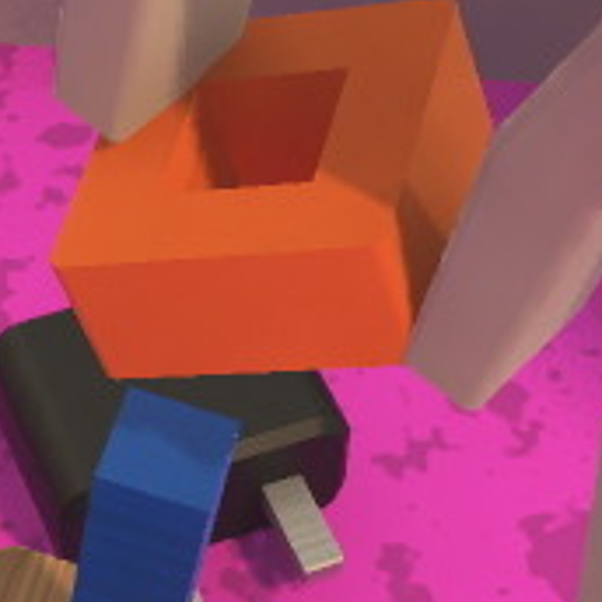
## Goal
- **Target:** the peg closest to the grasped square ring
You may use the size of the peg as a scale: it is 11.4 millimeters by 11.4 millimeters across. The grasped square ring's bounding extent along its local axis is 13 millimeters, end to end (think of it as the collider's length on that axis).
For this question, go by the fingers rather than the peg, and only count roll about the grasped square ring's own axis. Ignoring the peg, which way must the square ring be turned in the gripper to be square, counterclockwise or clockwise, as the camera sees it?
It must be turned clockwise in the gripper.
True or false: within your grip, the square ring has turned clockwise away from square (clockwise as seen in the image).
False
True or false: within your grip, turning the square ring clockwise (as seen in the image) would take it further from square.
False
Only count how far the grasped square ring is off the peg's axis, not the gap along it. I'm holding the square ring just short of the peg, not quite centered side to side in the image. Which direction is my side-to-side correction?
Leftward.
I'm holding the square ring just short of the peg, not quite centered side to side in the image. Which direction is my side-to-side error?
Rightward.
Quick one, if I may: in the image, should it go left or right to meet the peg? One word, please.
left
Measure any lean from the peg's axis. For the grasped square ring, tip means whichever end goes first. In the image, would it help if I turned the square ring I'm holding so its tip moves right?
No
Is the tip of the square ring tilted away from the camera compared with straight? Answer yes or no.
no
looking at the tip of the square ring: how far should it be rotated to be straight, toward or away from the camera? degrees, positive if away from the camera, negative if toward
+3°
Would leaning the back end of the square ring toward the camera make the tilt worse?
No
